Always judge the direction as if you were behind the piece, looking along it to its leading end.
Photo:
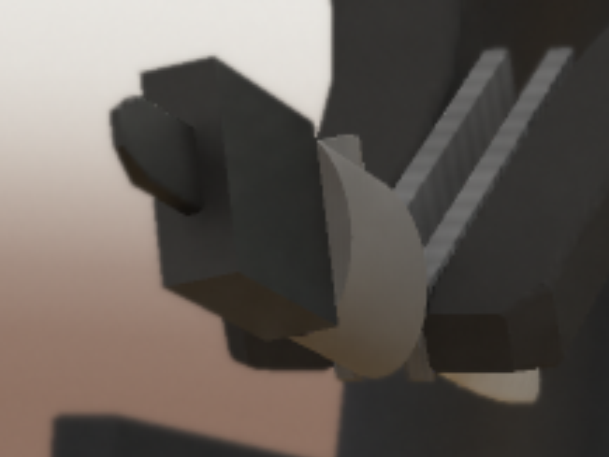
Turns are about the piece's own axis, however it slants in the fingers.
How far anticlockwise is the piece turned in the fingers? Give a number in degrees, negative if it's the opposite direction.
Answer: -11
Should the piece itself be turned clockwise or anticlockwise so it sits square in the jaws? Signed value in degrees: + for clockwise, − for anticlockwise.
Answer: -11
